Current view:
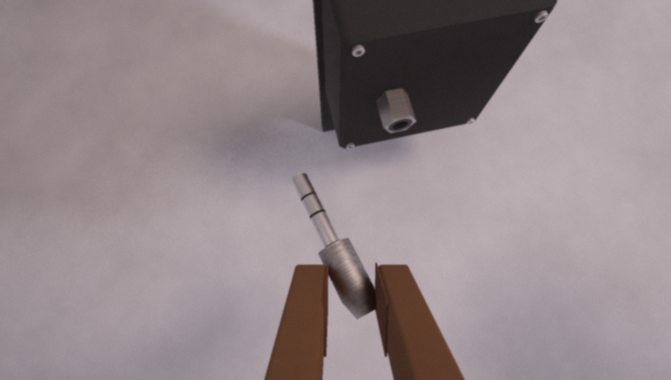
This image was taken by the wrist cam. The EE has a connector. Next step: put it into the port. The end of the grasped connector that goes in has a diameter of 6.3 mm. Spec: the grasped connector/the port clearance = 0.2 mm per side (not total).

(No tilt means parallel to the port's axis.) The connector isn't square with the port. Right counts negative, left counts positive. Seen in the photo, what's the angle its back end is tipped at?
-14°

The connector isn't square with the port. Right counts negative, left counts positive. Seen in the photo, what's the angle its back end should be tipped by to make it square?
14°

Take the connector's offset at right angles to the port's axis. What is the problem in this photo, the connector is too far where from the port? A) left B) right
A

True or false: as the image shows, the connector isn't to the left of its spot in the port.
False

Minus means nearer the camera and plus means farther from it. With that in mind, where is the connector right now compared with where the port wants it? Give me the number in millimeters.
-13.5 mm
